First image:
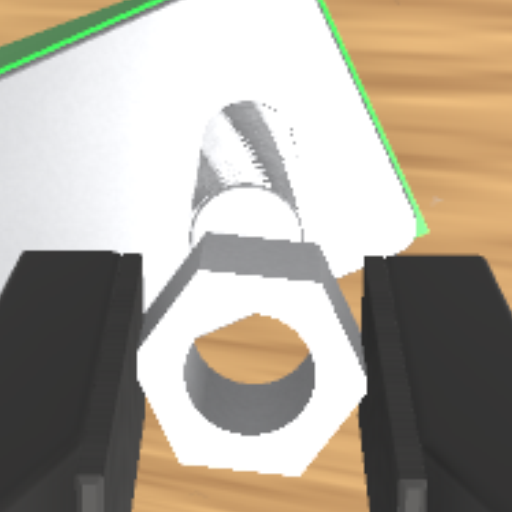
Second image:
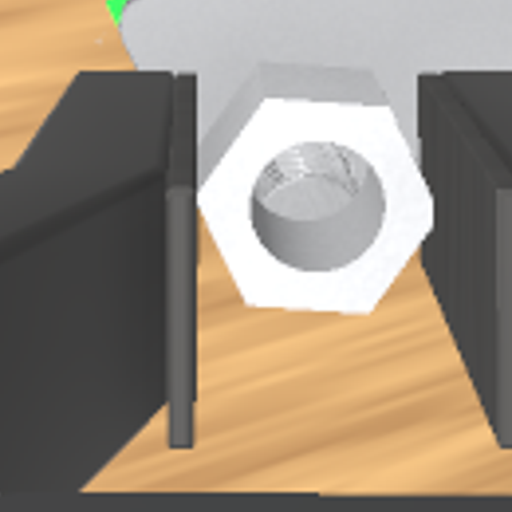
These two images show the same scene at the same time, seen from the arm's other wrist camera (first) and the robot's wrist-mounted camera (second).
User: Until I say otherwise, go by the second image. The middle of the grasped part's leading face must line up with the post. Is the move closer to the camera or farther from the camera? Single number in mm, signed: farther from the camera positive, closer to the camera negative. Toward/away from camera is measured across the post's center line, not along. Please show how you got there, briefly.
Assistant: The second image: leading end at (305, 160), post at (310, 232)
The first image: leading end at (253, 327), post at (246, 239)
Let g be the gap along the axis, d the offset away from the second image's camera, and s the offset to the right in the second image
s ≈ 0.7 mm
In the second image it looks -6.5 mm out along the axis: 0.44 g + 0.9 d - 0.01 s = -6.5
In the first image it looks 8.6 mm out along the axis: 0.36 g - 0.92 d + 0.18 s = 8.6
Solving: g = 2.3 mm, d = -8.3 mm
=> 8.3
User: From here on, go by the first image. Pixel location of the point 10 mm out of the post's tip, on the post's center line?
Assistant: (245, 278)
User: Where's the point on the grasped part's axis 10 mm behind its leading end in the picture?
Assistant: (249, 373)
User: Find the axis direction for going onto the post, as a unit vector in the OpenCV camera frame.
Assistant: [0.01, -0.18, 0.98]
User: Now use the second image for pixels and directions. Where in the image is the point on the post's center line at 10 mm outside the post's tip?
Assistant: (319, 283)
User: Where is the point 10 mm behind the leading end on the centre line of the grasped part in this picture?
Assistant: (317, 205)
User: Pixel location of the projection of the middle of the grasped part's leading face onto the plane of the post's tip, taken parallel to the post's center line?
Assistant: (304, 151)
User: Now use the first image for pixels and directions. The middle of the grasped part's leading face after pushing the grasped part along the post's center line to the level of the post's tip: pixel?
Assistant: (253, 318)
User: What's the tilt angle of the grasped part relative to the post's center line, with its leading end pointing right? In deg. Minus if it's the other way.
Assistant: 2
